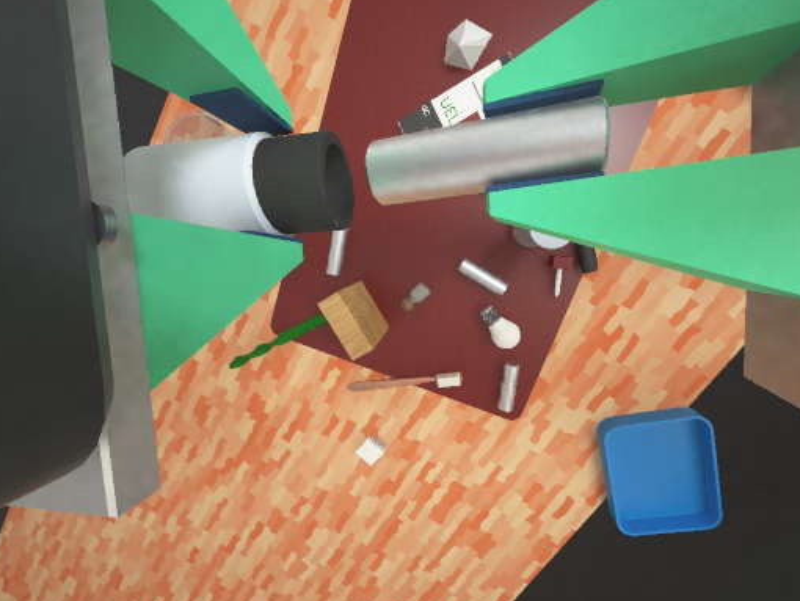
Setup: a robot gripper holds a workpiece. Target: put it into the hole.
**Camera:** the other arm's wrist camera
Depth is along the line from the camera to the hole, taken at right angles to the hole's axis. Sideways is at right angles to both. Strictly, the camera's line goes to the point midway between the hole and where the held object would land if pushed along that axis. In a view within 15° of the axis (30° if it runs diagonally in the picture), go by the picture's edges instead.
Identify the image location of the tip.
(377, 174)

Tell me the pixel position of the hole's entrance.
(339, 182)

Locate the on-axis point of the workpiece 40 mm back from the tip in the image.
(563, 144)

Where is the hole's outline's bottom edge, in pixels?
(345, 218)

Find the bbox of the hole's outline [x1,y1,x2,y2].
[325, 143, 351, 218]

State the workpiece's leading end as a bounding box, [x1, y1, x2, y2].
[364, 145, 388, 202]

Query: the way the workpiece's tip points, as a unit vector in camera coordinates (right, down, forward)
[-0.94, 0.03, 0.34]

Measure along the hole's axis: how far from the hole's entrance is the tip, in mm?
11 mm

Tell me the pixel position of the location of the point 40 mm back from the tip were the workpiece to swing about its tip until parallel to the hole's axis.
(556, 156)

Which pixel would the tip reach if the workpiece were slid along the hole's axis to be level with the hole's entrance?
(332, 179)

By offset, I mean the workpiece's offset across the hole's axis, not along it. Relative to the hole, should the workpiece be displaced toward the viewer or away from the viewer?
Away from the viewer

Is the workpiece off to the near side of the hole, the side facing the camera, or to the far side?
near

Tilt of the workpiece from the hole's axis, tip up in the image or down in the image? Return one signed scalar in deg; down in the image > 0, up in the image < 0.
3

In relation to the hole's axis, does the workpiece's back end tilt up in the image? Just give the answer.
yes

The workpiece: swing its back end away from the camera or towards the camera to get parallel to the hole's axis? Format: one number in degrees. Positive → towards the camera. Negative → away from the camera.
-11

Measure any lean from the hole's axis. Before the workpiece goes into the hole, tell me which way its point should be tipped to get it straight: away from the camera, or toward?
Toward
